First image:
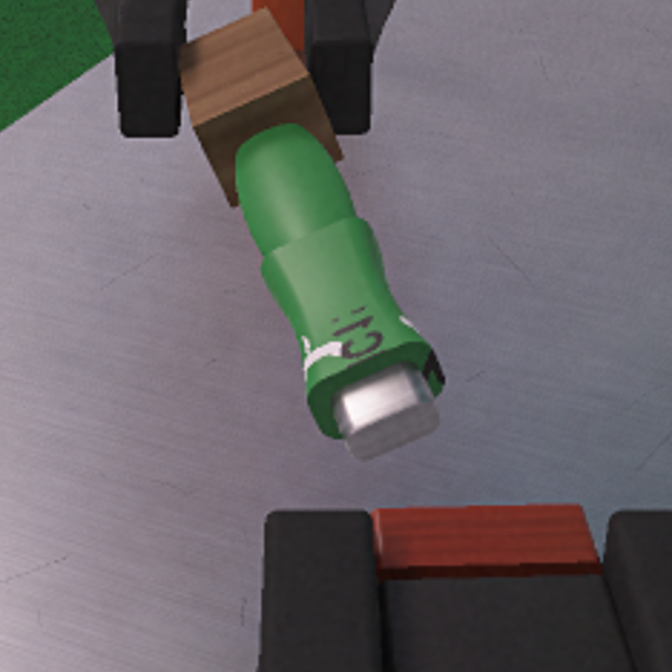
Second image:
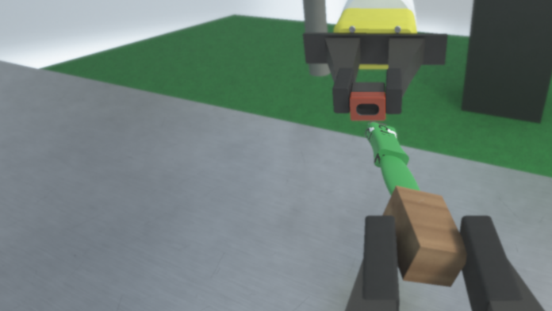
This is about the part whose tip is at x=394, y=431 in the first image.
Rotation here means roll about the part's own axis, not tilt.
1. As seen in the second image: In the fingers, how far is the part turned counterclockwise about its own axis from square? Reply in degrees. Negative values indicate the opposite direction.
-21

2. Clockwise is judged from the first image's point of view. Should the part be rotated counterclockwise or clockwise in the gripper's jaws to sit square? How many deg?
21° clockwise
